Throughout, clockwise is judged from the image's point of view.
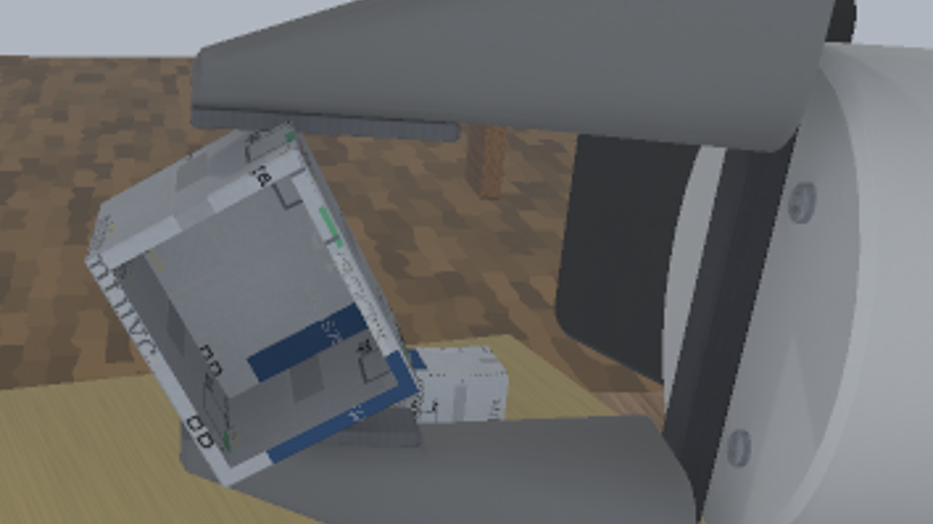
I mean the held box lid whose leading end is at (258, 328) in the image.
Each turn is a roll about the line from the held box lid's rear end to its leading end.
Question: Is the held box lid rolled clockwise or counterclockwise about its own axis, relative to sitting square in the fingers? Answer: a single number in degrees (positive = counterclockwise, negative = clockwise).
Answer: 31
